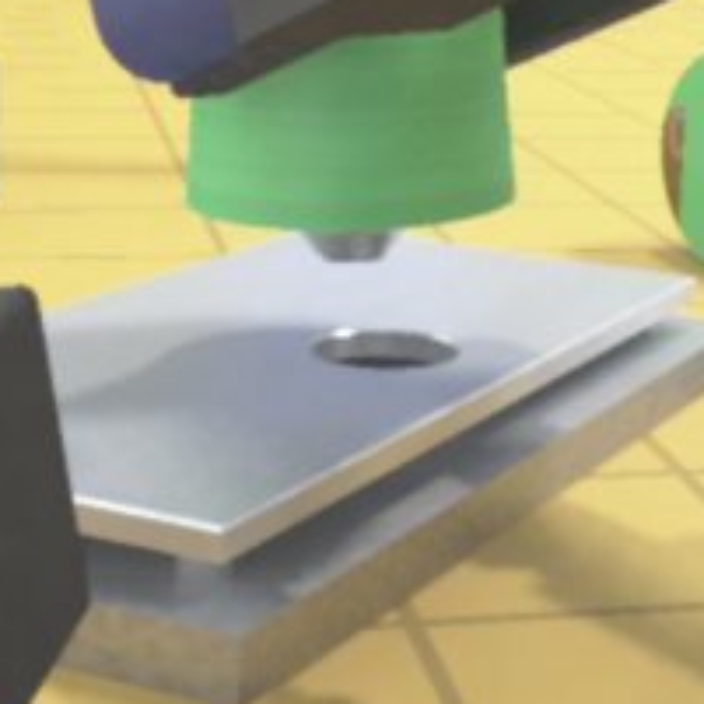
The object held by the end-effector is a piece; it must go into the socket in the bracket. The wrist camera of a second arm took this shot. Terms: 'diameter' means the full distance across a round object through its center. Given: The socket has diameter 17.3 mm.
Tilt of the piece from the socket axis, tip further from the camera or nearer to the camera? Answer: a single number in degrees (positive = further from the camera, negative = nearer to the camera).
1

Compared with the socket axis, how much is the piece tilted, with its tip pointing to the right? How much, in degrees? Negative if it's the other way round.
3

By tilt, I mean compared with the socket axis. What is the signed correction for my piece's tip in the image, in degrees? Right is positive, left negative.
-3°
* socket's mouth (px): (384, 348)
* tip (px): (353, 255)
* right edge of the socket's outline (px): (458, 349)
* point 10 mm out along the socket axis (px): (386, 264)
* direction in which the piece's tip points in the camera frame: [0.00, 0.97, 0.23]
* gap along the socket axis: 11 mm
